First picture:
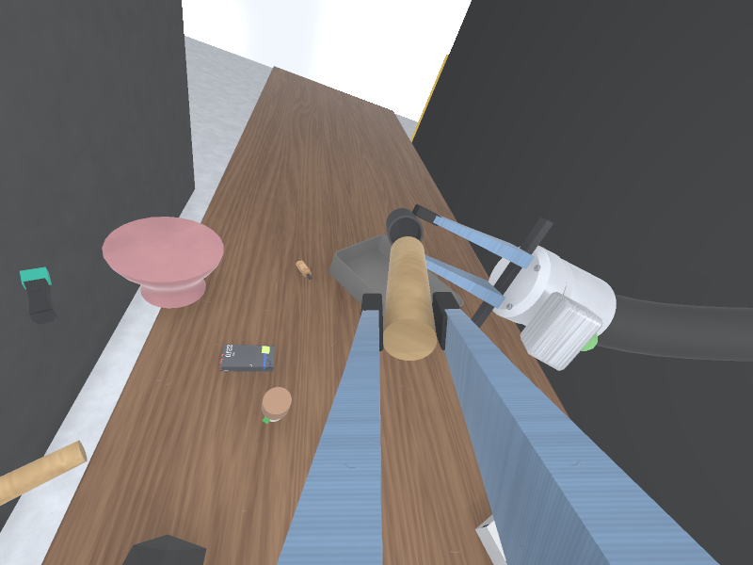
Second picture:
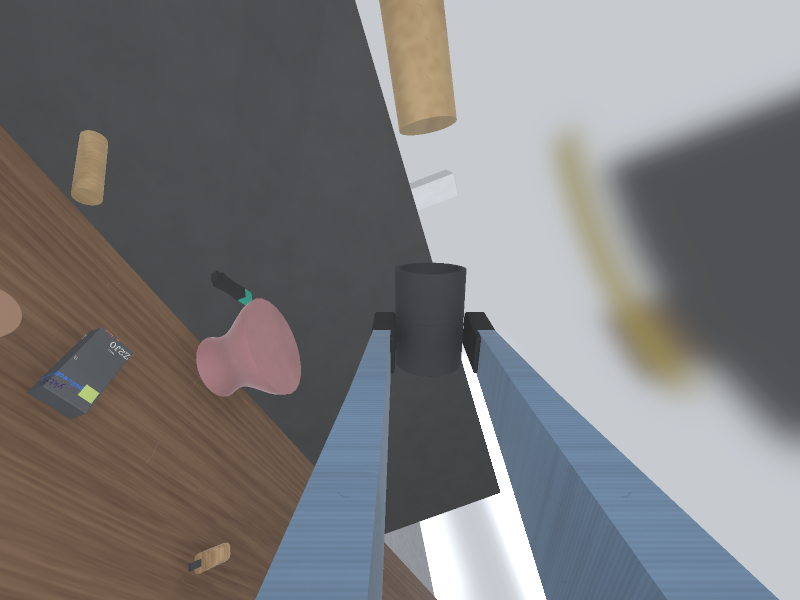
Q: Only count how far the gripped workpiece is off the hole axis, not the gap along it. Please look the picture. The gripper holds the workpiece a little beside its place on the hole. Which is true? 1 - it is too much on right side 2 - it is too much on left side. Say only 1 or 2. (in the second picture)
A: 2
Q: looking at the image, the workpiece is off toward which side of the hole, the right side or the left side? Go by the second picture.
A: the left side
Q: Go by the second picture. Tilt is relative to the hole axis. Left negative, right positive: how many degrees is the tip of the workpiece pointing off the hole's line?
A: 9.7°
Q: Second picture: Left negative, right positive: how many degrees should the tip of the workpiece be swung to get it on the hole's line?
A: -9.7°
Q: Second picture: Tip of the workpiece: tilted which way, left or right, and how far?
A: 9.7° to the right
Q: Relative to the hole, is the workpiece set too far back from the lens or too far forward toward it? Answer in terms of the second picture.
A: Too far back from the lens, 2.4 mm.
